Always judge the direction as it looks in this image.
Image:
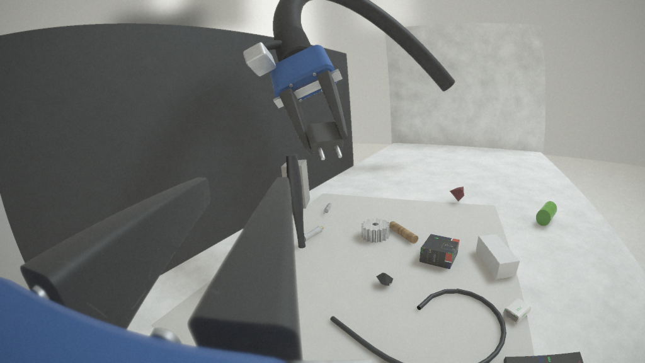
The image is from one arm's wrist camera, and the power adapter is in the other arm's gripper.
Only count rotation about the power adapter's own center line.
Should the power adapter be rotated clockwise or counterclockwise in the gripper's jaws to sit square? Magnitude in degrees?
counterclockwise, 27°
